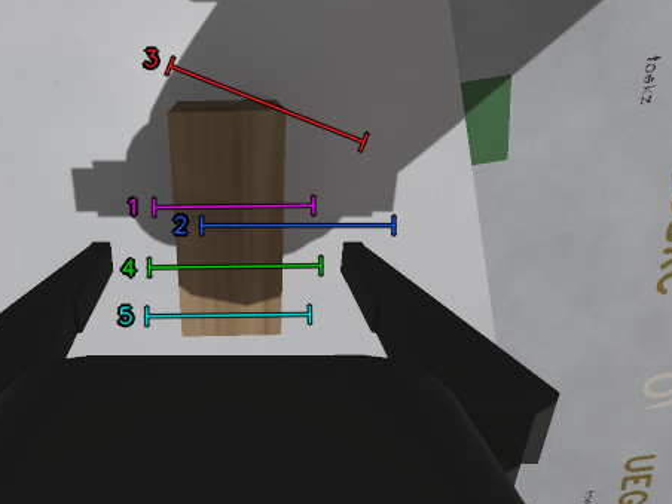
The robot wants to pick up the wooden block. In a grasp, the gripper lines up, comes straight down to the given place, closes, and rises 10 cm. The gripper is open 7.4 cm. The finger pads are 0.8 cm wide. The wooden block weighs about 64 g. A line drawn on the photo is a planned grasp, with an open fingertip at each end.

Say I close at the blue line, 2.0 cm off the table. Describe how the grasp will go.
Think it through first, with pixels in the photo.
Open fingertips: [201, 225] and [393, 225]
Way in: a finger hits the wooden block at [197, 250].
Answer: A finger hits the wooden block on the way in.
